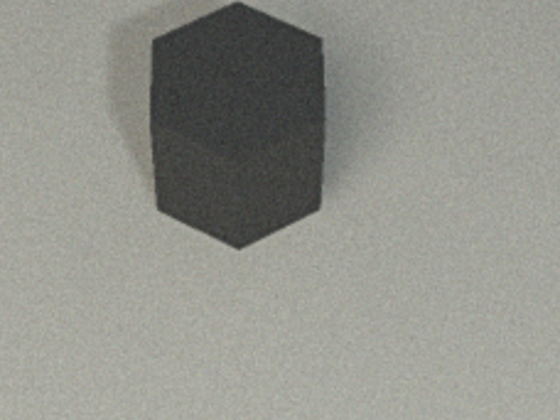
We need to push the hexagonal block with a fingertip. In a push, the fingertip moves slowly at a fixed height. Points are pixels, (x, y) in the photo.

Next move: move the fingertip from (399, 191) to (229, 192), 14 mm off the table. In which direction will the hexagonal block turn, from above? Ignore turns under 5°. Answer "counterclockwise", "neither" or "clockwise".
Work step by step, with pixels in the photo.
In the photo, it goes mostly left.
The center of mass is at (238, 126). Projected to the push's height, it's at (238, 140).
The push's line passes below the center of mass.
Pushing left, below the center of mass, turns it clockwise.
Answer: clockwise
